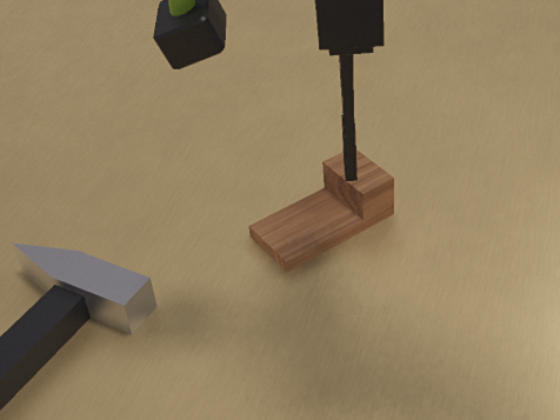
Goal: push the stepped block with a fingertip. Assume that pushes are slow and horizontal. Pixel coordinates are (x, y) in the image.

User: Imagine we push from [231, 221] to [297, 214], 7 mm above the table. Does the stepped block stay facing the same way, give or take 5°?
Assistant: No.
